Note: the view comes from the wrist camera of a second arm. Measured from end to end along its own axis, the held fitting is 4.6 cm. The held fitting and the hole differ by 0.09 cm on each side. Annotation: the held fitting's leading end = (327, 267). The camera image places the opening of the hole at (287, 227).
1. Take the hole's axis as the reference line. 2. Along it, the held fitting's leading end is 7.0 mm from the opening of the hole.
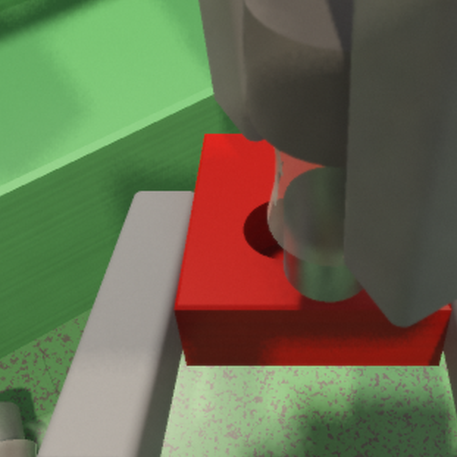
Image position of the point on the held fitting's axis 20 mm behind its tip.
(335, 171)
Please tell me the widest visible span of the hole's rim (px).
87
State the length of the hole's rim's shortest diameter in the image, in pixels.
61
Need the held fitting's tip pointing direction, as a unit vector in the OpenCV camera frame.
[-0.03, 0.65, 0.76]
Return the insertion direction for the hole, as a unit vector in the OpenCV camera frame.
[0.00, 0.69, 0.72]
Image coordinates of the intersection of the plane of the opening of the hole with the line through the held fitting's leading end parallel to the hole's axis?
(327, 297)
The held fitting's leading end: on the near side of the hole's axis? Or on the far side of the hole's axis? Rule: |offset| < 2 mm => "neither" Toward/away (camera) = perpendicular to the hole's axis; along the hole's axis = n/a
near side
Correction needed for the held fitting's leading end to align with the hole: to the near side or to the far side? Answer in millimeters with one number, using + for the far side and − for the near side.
16
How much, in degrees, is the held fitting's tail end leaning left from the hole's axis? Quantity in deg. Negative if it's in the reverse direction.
-2
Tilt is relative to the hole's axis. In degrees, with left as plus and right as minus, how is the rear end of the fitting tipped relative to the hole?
-2°
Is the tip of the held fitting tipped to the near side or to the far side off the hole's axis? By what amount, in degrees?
3 degrees to the far side
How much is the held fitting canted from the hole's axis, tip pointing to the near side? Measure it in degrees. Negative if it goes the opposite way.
-3
